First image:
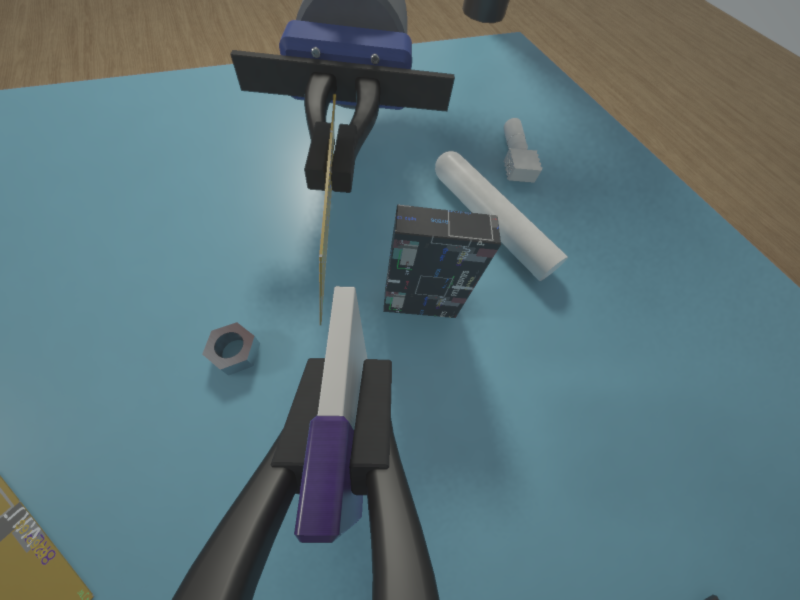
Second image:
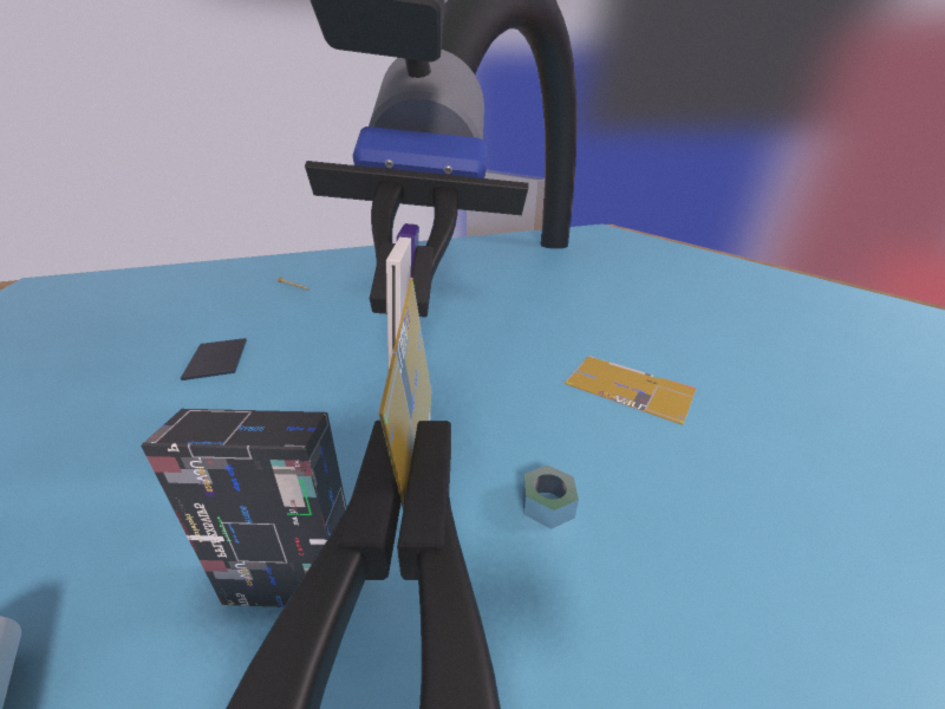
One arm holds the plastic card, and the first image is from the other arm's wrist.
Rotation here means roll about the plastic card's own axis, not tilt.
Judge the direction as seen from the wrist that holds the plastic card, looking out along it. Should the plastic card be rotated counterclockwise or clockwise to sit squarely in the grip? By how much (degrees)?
clockwise, 6 deg

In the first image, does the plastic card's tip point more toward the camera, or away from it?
toward

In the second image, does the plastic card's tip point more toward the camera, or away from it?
away
